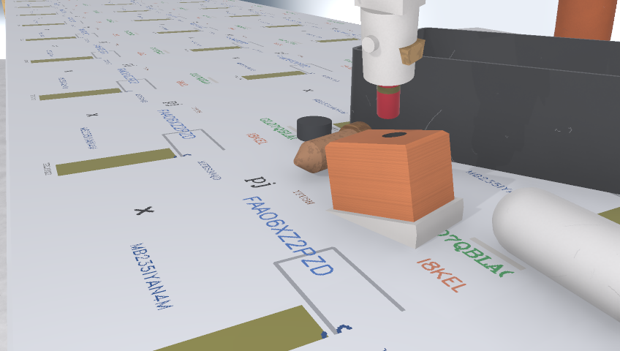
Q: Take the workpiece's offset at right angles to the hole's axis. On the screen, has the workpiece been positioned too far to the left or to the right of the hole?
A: It has been positioned too far to the left.
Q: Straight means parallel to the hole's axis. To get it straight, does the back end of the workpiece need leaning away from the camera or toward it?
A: Away from the camera
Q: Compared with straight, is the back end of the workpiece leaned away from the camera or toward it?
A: Toward the camera
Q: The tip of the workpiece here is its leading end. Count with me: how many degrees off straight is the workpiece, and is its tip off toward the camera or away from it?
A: 21 degrees, away from the camera.
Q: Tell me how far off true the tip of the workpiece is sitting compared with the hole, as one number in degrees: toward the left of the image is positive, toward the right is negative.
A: 6°
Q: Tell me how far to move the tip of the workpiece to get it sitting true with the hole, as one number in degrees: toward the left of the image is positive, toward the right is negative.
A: -6°
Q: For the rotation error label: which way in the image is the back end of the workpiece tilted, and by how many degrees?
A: Right, 6°
